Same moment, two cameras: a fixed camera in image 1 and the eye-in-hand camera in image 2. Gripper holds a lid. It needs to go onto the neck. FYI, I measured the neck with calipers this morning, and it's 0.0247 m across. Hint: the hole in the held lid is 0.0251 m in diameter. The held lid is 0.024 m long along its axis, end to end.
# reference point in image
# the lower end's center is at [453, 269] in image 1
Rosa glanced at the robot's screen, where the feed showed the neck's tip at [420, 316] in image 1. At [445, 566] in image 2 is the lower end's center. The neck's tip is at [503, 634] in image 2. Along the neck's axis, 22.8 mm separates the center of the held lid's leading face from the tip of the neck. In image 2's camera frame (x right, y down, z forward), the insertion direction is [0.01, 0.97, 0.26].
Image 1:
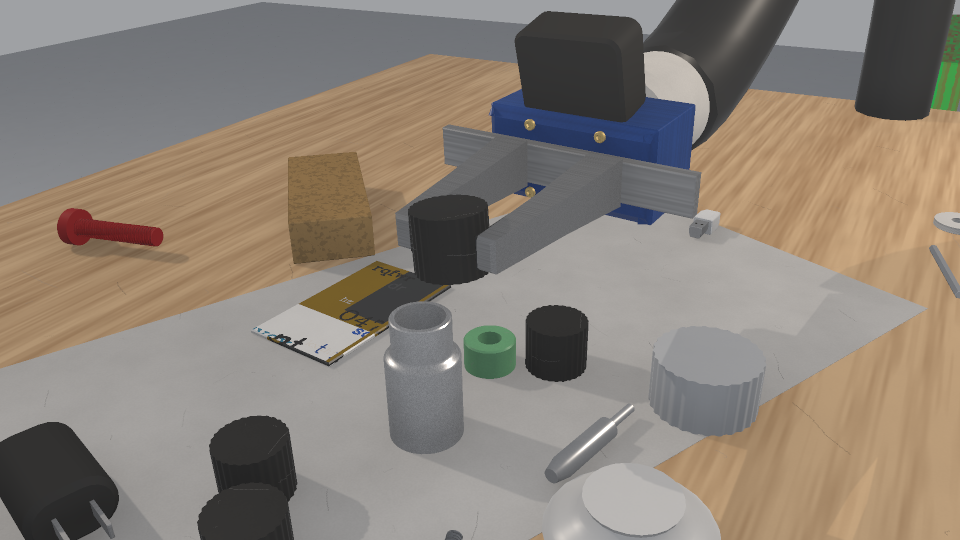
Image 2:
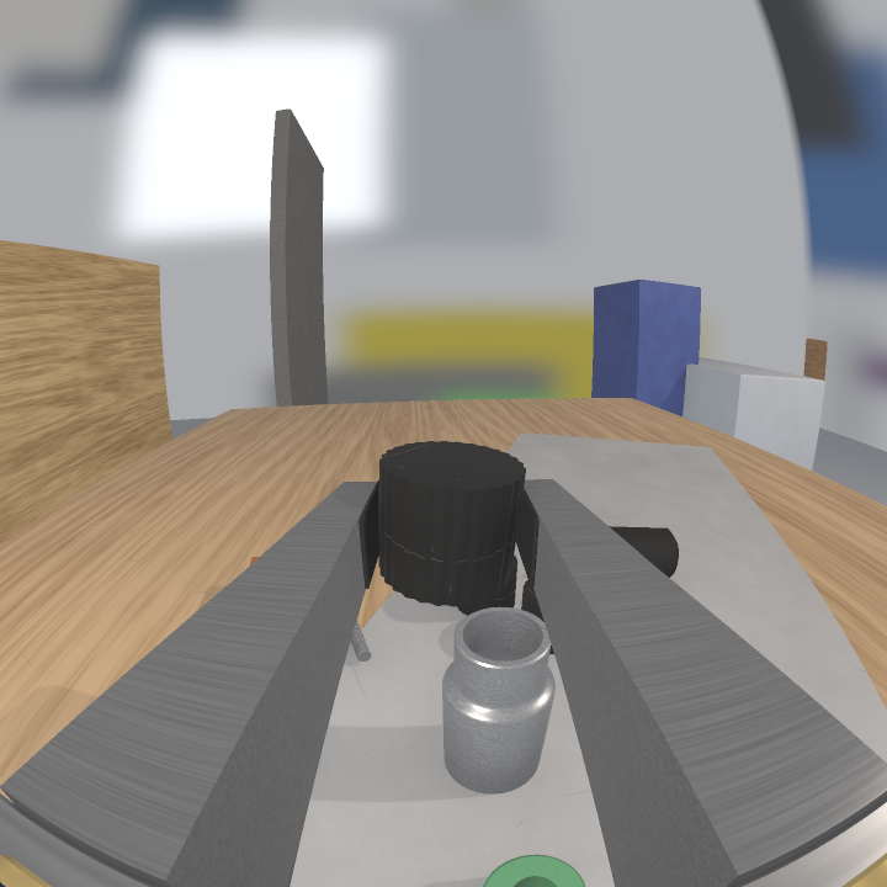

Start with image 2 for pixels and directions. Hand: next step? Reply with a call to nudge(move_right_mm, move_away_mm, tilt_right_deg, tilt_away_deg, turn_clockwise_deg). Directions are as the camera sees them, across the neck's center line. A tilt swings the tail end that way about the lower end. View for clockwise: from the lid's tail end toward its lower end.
nudge(13.9, 4.5, -5, 1, 0)
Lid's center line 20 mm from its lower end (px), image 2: [451, 481]
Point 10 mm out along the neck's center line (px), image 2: [505, 602]
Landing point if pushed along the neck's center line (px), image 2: [446, 644]
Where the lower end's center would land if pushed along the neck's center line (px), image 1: [455, 322]
